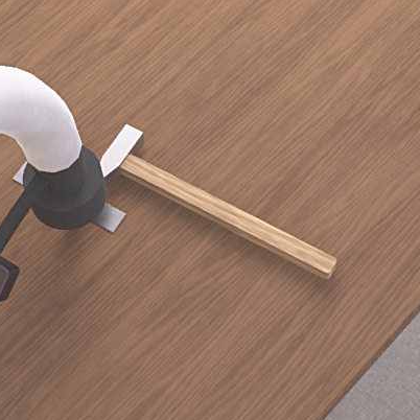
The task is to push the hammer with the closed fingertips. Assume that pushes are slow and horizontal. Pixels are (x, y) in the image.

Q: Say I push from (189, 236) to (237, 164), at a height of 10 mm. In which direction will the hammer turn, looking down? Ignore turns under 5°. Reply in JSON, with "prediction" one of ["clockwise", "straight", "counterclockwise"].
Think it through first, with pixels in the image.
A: In the image, it goes mostly up.
The center of mass is at (136, 166).
The push's line passes right of the center of mass.
Pushing up, right of the center of mass, turns it counterclockwise.
Answer: {"prediction": "counterclockwise"}
